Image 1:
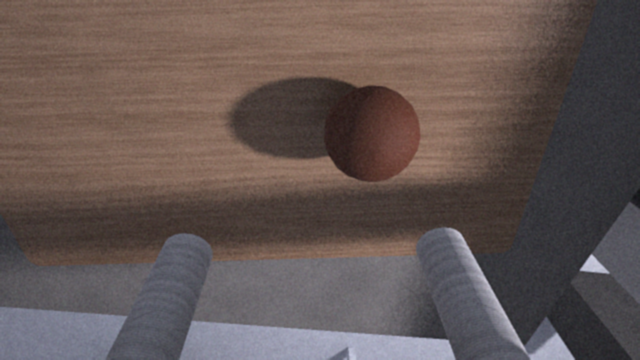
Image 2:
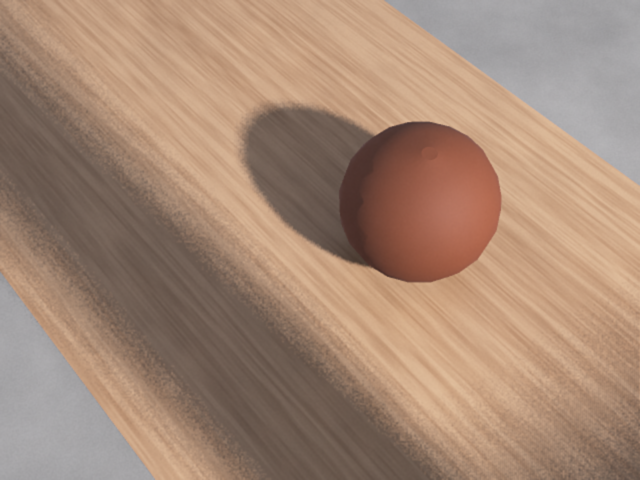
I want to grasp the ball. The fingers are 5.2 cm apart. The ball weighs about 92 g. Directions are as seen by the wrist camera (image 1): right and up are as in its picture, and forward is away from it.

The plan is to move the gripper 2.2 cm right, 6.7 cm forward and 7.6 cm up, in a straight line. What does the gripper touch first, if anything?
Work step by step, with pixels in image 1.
Path of the gripper's tip: [314, 247] to [365, 47]
Height above the table: 19.4 cm to 9.8 cm
Nothing is in the way.
Answer: Nothing
